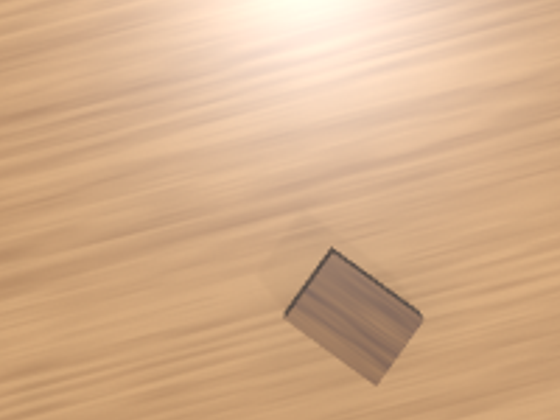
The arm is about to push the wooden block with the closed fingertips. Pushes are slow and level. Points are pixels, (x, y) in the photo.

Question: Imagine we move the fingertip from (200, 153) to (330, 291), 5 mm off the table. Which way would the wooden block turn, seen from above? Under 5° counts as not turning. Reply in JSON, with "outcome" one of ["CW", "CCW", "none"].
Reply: {"outcome": "none"}
